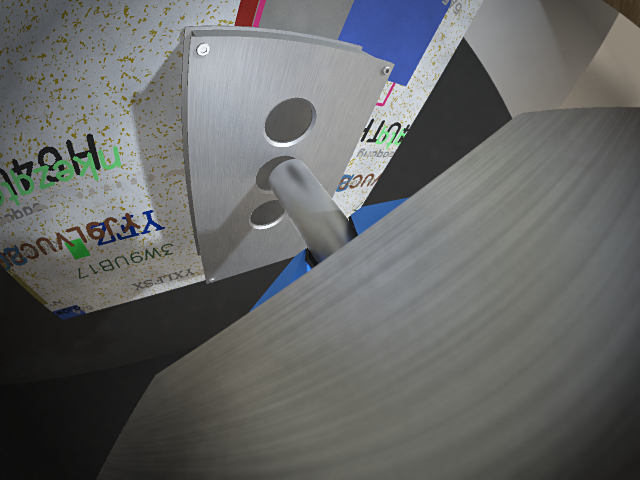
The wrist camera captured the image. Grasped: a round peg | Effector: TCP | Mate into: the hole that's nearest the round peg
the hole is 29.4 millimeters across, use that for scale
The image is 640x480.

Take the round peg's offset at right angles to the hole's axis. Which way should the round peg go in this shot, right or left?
It should go left.
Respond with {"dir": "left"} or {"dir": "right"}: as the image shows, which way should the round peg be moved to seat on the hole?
{"dir": "left"}
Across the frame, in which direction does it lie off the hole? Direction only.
right
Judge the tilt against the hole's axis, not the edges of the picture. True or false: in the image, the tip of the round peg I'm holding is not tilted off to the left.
False
